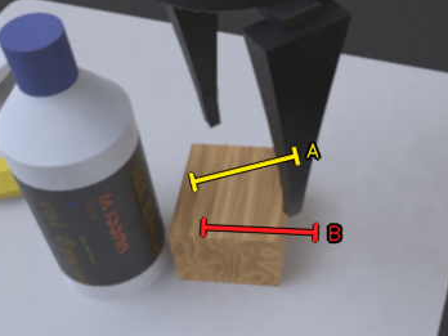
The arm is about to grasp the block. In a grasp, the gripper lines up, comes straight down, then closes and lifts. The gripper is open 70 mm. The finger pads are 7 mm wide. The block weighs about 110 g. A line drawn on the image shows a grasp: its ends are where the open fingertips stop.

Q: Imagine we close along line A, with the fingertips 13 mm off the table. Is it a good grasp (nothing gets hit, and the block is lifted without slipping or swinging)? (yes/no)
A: no
